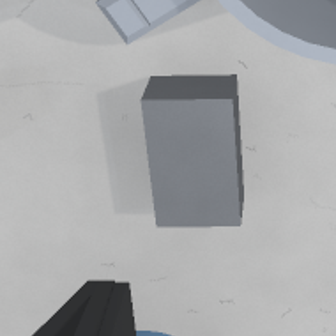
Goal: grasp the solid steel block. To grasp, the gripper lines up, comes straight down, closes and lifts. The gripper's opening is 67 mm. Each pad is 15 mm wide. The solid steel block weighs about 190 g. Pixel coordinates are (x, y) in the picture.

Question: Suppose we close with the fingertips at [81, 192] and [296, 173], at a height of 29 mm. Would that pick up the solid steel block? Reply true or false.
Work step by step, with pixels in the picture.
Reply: Way in: clear.
Between the pads: nothing. They close 10 mm short of it.
Answer: false
